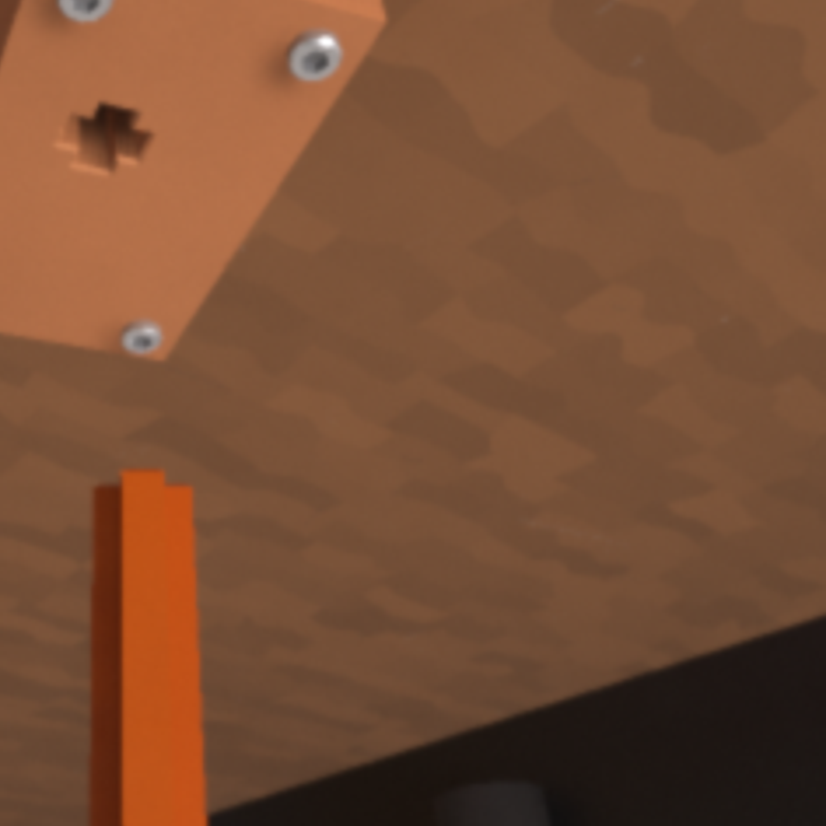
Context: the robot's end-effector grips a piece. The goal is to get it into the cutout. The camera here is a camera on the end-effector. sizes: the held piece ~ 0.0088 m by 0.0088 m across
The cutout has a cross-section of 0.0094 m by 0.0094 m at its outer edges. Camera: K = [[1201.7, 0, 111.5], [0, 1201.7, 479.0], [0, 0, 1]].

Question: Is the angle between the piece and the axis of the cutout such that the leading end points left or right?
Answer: right

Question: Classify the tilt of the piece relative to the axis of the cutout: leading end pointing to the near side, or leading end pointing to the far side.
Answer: far side

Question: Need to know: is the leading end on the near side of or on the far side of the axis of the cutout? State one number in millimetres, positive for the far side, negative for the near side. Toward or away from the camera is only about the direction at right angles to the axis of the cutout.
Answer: -3.4

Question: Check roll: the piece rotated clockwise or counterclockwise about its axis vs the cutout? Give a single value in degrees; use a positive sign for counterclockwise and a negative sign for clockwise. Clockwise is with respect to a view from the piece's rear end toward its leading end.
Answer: 19.5

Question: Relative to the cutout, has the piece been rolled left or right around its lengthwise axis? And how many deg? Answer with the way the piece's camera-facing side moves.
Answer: left, 19.5 deg

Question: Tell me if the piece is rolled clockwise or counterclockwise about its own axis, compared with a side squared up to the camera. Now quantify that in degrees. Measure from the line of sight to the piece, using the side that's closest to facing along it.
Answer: clockwise, 1.6 deg

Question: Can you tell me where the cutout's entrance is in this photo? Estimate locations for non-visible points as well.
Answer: (104, 140)

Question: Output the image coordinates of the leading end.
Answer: (141, 493)

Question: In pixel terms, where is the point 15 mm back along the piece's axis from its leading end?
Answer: (144, 645)

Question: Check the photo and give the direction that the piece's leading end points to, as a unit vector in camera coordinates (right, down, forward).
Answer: [0.00, -0.84, 0.54]

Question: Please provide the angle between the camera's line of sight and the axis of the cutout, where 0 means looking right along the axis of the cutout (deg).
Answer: 44.5 deg

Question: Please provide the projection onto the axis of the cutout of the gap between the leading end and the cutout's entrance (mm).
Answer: 47.3 mm

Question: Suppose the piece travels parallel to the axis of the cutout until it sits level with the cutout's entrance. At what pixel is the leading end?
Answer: (117, 116)

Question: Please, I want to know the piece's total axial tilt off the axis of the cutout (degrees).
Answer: 3.9 deg
